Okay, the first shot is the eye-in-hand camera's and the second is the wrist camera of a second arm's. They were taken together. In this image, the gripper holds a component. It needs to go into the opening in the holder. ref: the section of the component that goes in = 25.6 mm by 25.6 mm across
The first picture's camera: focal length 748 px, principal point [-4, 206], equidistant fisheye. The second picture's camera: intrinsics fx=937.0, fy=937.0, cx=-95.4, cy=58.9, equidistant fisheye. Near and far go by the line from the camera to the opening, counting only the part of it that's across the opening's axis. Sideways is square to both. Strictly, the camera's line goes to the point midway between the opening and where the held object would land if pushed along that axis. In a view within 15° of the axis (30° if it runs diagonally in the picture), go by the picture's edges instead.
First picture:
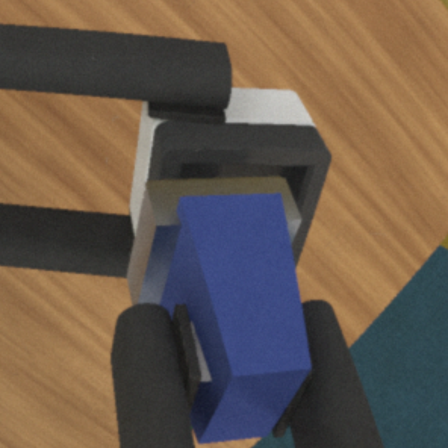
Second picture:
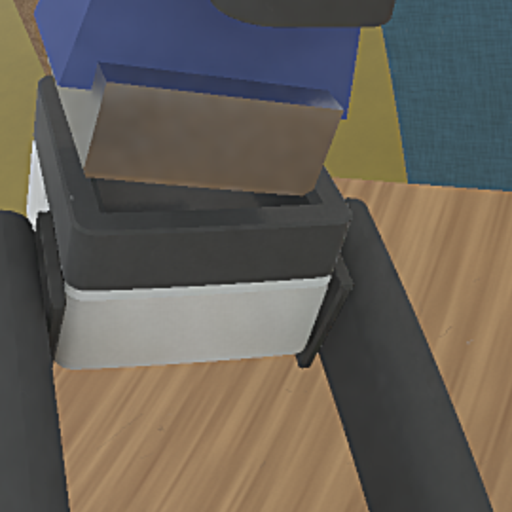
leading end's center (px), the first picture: [201, 224]
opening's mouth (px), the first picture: [235, 219]
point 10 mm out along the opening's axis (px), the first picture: [246, 253]
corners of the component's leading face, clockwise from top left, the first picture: [147, 180], [279, 176], [246, 262], [129, 269]
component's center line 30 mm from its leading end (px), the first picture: [240, 364]
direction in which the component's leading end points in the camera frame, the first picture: [-0.04, -0.73, 0.68]
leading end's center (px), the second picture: [169, 127]
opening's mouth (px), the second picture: [186, 141]
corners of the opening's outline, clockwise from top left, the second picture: [72, 89], [249, 87], [313, 199], [107, 207]
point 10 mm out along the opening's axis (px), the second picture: [199, 73]
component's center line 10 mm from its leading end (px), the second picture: [192, 47]
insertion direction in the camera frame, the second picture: [0.00, 0.87, 0.49]
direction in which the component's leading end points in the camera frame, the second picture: [-0.14, 0.89, 0.44]
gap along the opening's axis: 9 mm
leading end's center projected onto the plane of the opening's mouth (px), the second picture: [157, 189]
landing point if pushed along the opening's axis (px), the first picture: [192, 195]
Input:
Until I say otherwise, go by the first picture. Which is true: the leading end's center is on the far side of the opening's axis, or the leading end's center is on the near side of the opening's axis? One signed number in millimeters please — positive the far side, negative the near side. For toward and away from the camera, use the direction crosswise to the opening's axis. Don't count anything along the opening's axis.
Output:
-10
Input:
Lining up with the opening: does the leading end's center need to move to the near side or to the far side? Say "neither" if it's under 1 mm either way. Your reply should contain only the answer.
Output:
far side
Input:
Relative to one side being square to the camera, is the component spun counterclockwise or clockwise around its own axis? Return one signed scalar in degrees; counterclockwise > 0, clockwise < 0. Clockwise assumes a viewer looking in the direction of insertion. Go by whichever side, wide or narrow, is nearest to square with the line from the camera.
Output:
-22
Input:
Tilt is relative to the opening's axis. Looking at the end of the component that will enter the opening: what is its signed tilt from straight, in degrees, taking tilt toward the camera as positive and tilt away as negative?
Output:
8°
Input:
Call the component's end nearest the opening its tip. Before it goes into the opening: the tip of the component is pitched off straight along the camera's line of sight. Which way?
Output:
Toward the lens
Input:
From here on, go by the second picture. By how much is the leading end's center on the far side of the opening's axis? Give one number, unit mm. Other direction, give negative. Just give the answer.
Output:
-11
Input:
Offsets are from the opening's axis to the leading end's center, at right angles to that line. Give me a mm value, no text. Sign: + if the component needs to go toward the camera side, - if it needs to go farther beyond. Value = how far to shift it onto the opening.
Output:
-11
